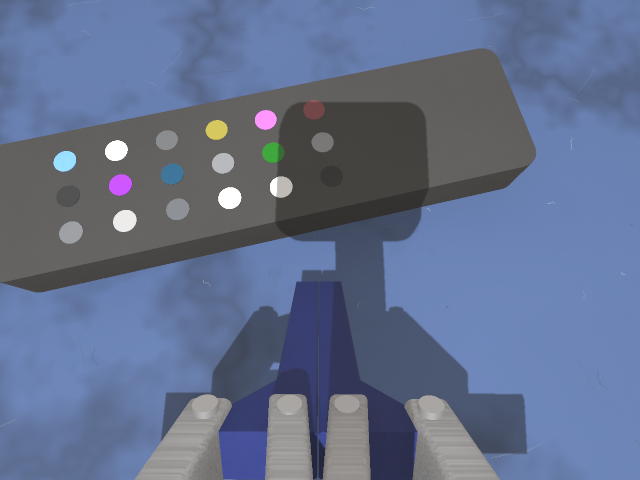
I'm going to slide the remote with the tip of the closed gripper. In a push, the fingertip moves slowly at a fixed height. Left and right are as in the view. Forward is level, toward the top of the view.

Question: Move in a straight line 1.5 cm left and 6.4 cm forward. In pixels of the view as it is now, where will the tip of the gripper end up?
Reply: (275, 109)

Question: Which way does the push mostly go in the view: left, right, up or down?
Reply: up

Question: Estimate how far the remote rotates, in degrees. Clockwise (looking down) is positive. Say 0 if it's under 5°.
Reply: -19
